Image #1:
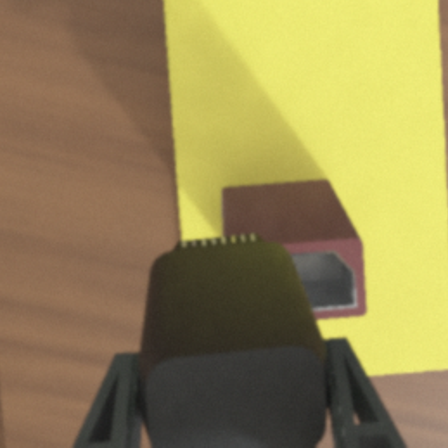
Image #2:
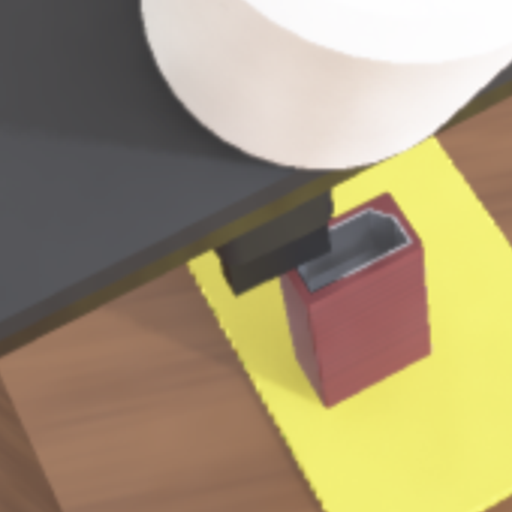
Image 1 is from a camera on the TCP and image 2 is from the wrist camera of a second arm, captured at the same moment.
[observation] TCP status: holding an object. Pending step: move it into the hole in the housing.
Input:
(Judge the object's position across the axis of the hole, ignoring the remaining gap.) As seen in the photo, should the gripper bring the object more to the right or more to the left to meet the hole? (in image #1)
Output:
It should bring it more to the right.

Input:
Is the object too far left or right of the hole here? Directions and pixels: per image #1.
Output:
left

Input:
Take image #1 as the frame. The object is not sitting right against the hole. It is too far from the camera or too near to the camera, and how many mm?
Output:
Too near to the camera, by 6.1 mm.

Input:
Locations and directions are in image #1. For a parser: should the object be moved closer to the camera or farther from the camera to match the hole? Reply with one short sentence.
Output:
It should be moved farther from the camera.

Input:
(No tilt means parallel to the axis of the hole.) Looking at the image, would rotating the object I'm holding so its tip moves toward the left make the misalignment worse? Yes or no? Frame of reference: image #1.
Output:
Yes

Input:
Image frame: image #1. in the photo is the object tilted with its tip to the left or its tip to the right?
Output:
left
